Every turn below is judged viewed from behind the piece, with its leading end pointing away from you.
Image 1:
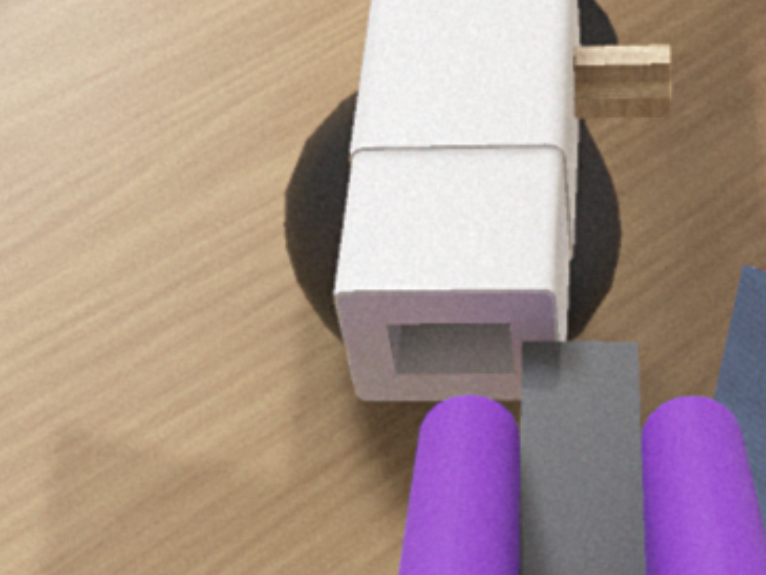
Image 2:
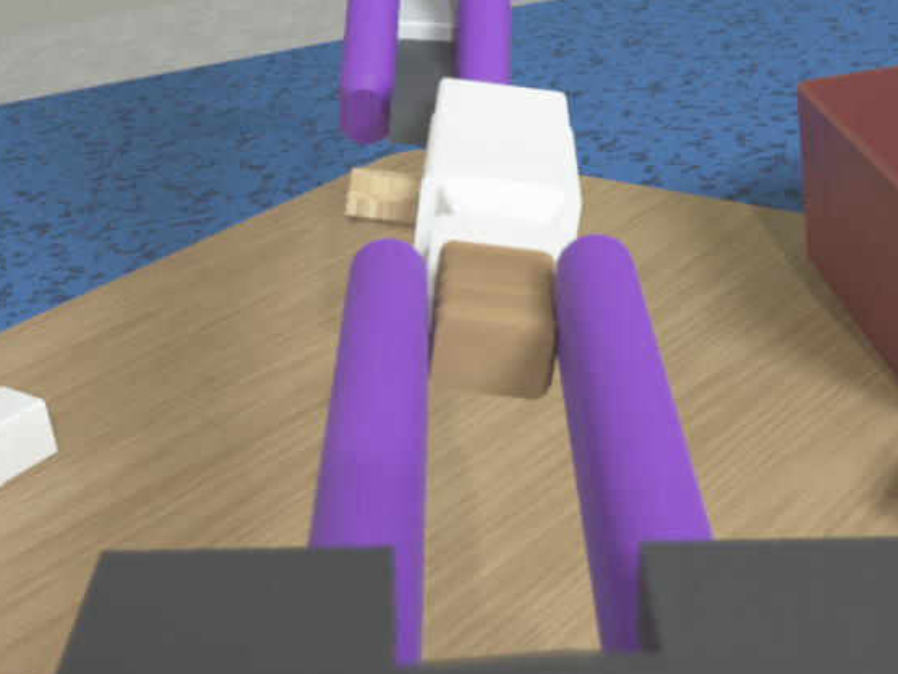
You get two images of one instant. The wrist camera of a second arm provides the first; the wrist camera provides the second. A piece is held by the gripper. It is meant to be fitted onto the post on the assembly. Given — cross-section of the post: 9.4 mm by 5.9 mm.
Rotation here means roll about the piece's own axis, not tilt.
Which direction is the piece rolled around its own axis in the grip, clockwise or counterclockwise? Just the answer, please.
Clockwise
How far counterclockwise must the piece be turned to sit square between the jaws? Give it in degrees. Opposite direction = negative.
+8
